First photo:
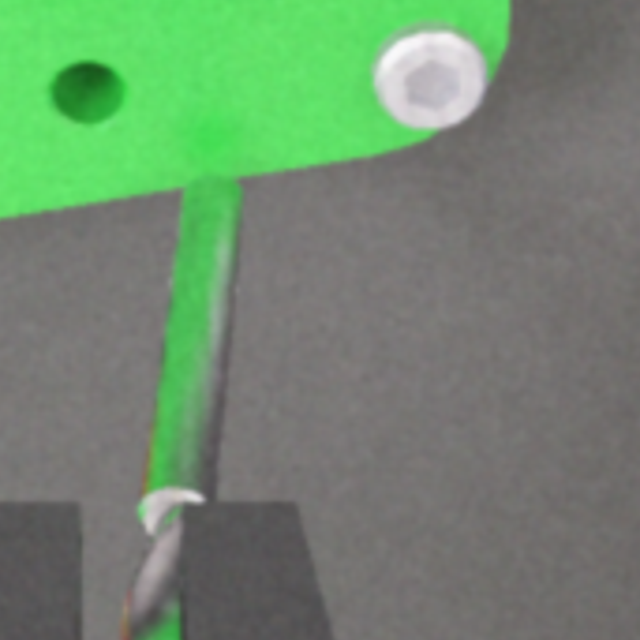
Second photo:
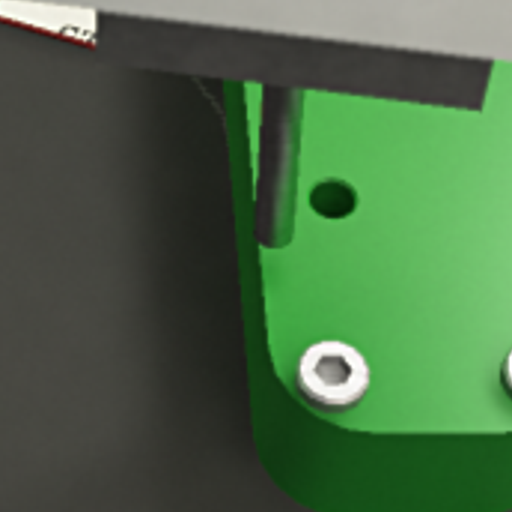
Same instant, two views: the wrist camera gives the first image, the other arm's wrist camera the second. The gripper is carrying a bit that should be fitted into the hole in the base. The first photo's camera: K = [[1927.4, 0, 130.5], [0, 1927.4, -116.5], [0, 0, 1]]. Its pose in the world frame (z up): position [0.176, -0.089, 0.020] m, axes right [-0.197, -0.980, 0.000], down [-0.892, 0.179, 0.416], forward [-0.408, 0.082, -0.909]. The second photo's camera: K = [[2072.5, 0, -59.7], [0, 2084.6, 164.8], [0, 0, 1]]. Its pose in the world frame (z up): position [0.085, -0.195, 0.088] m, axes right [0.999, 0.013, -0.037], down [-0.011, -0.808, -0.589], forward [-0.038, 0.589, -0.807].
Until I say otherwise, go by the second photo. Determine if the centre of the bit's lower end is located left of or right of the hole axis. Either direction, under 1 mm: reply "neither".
left

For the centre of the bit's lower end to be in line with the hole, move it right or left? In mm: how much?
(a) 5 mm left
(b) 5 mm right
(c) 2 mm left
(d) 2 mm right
b

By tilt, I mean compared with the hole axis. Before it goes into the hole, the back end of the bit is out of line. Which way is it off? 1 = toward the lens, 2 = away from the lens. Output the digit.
2

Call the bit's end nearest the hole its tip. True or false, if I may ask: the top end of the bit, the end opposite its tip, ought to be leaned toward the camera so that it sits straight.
True

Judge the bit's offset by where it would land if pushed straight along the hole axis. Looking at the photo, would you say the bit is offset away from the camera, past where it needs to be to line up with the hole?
No
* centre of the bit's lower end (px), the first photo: [214, 195]
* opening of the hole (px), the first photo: [88, 96]
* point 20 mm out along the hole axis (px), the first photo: [80, 291]
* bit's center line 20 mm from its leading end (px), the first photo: [187, 425]
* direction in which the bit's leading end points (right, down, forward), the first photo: [0.11, -0.47, 0.88]
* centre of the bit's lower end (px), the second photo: [273, 236]
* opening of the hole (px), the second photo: [332, 198]
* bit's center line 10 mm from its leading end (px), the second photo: [278, 166]
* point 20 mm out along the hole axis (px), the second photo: [357, 72]
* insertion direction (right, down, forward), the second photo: [0.04, 0.59, 0.81]
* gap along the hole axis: 3 mm
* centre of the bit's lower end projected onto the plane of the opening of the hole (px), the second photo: [270, 254]
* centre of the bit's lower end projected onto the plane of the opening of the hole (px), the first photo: [212, 167]

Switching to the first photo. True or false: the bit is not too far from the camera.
False

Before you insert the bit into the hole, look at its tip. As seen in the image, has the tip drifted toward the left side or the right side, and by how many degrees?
The right side, 6 degrees
